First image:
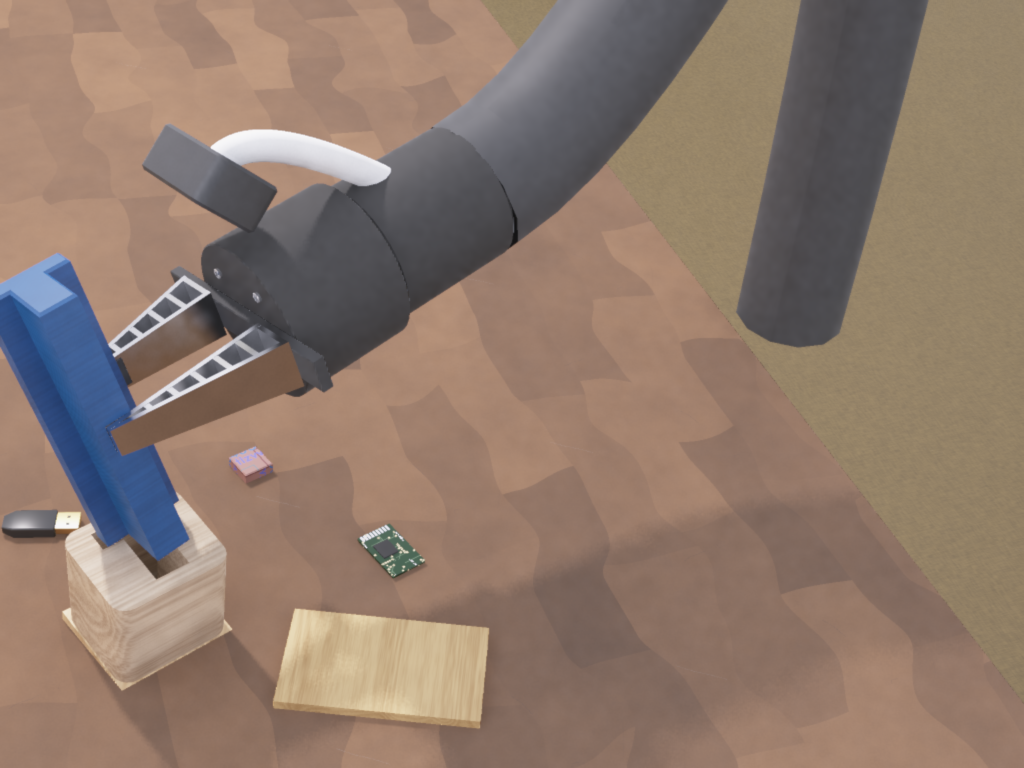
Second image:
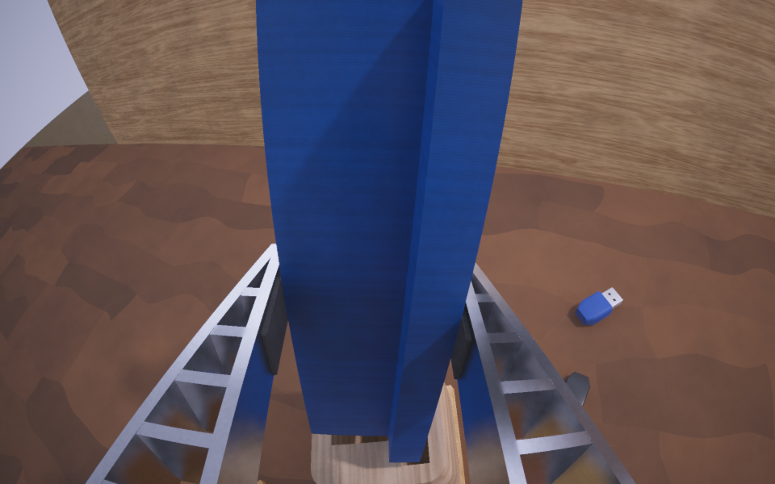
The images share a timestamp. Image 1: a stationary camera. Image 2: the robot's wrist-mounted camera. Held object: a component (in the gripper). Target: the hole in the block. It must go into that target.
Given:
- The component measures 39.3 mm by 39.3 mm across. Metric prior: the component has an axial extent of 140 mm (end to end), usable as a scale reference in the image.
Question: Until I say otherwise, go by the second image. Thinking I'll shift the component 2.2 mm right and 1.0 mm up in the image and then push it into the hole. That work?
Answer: Not yet. Tilt the component's back end 18° left and 12° down in the image, pivoting on its tip. Then make that move, and guide it straight in.
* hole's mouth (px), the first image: (150, 543)
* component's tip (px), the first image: (154, 533)
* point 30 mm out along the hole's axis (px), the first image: (149, 502)
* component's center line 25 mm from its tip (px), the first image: (135, 494)
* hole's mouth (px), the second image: (377, 421)
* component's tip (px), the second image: (364, 417)
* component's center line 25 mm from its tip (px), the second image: (365, 382)
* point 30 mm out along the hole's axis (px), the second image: (352, 397)
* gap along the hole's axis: 9.3 mm
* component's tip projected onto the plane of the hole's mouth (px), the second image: (371, 423)
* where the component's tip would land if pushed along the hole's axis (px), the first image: (154, 545)
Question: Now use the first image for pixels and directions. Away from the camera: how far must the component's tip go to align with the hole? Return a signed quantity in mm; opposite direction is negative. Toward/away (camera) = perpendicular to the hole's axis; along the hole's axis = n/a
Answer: +1.5
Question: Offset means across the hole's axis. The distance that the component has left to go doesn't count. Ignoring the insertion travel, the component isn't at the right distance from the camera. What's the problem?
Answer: It's too close to the camera.
